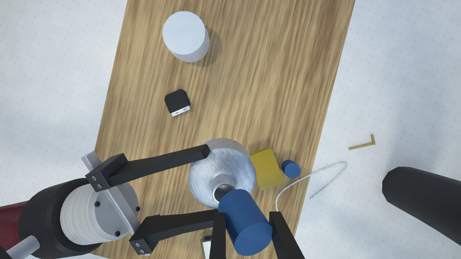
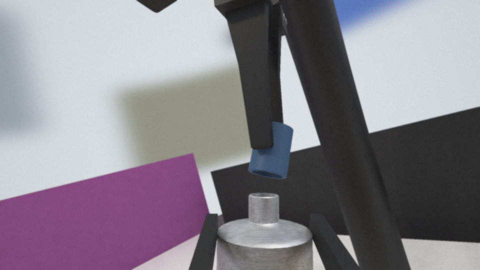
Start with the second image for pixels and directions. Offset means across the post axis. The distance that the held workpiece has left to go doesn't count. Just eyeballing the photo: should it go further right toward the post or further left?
It should go further left.

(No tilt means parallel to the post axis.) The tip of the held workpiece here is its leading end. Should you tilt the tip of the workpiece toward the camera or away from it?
away

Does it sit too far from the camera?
Yes.

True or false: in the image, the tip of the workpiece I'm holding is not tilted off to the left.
False
